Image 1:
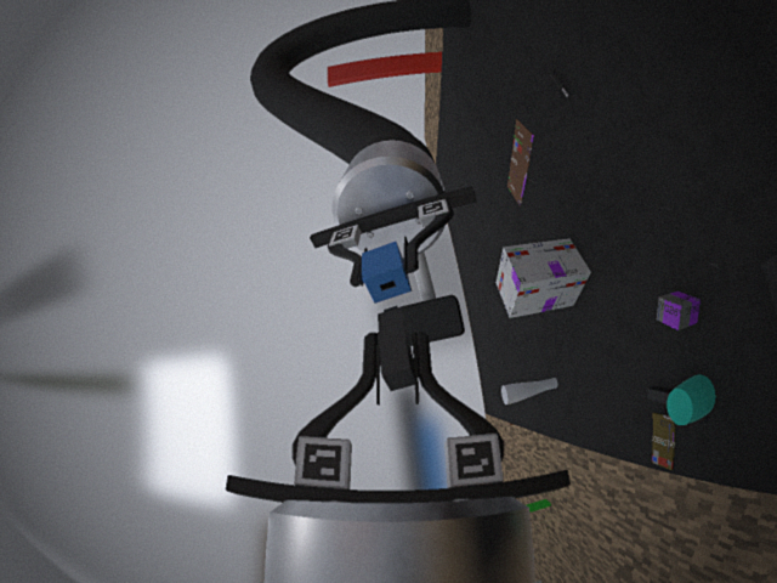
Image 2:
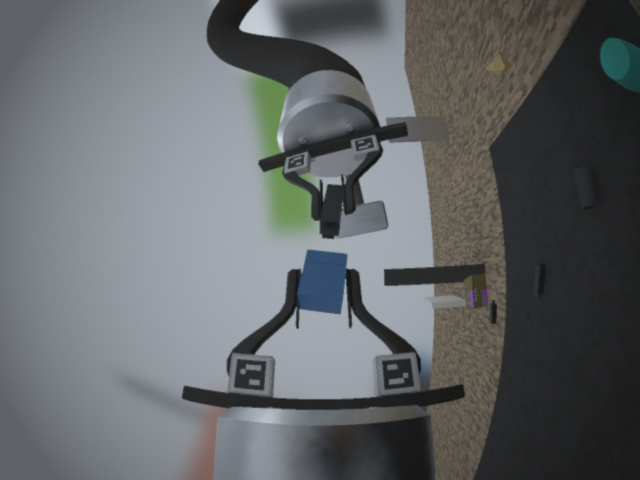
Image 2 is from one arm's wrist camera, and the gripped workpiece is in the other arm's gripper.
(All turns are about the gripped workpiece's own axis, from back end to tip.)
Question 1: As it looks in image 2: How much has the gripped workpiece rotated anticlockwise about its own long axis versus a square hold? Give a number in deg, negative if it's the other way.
-18

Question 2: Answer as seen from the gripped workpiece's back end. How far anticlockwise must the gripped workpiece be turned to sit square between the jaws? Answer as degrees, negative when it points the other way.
-18

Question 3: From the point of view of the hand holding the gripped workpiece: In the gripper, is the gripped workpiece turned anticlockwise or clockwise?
Anticlockwise
